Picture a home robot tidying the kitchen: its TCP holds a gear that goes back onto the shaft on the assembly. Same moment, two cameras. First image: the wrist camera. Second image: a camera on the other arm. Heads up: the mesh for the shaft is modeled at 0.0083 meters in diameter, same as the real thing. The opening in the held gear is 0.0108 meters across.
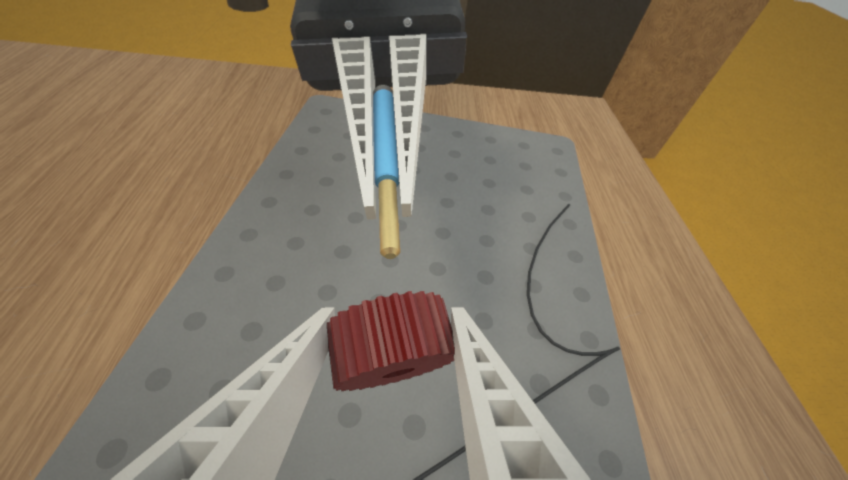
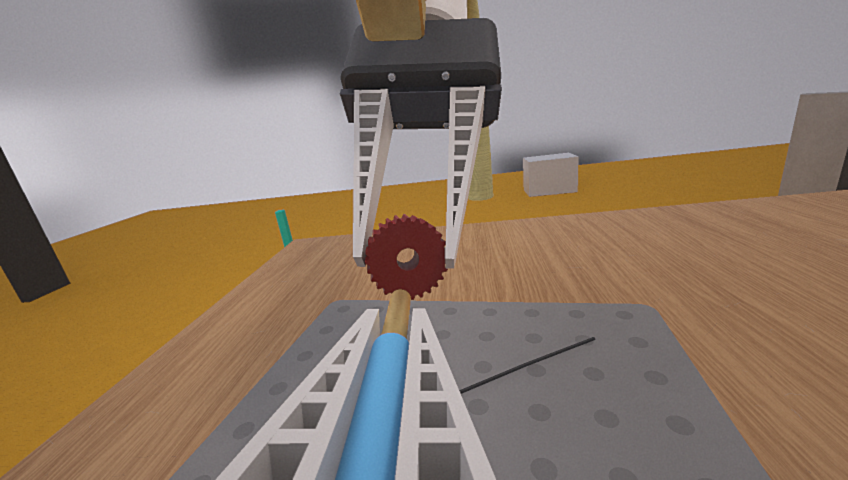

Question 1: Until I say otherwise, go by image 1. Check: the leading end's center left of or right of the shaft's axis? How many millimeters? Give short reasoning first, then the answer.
Leading end at (386, 315), shaft at (390, 256)
Gap along the axis ≈ 27.9 mm
Pushed straight on, it lands at (384, 246)
Its miss has a component of 5.8 px left
Scale that way ≈ 2.55 px/mm
Offset = 5.8 / 2.55 = 2.3 mm
Answer: Left, 2.3 mm

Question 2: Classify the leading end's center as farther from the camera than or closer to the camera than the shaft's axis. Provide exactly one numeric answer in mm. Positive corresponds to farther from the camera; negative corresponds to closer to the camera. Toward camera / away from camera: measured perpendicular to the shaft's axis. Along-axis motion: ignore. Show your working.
Image 1: leading end at (386, 315), shaft at (390, 256)
Image 2: leading end at (408, 259), shaft at (400, 297)
Let g be the gap along the axis, d the offset away from image 1's camera, and s the offset to the right in image 1
s ≈ -2.3 mm
In image 1 it looks 20.1 mm out along the axis: 0.86 g + 0.51 d = 20.1
In image 2 it looks 18.1 mm out along the axis: 0.39 g - 0.89 d - 0.23 s = 18.1
Solving: g = 27.8 mm, d = -7.5 mm
Answer: -7.5

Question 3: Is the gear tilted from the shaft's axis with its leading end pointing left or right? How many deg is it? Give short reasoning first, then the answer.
Leading end at (386, 315)
10 mm back along its center line: (392, 344)
If it were straight, that would be at (387, 344)
The difference has a component of 5.1 px right
At about 3.07 px/mm, that's 5.1 / 3.07 = 1.7 mm
Its rear end leans asin(1.7 / 10) = 10° that way, so its leading end points left
Answer: Left, 10°

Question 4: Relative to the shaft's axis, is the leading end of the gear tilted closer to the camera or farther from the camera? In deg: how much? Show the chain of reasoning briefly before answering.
If it were straight, the gear would be seen about 68° from end-on
It's seen about 73° from end-on
Its rear end leans 73 - 68 = 5° farther from the camera, so its leading end points closer to the camera
Answer: Closer, 5°
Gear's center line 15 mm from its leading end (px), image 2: (404, 253)
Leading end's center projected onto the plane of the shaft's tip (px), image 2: (404, 279)
